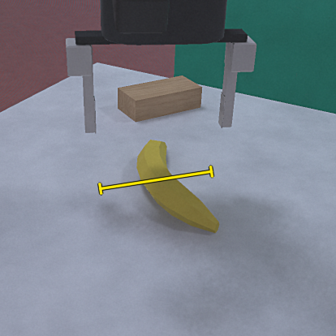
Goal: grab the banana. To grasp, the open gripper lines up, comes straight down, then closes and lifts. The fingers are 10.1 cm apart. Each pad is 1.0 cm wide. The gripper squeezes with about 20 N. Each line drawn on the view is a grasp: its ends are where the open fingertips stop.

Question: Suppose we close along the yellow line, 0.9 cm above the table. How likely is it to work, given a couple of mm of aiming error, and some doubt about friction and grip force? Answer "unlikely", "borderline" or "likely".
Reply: likely
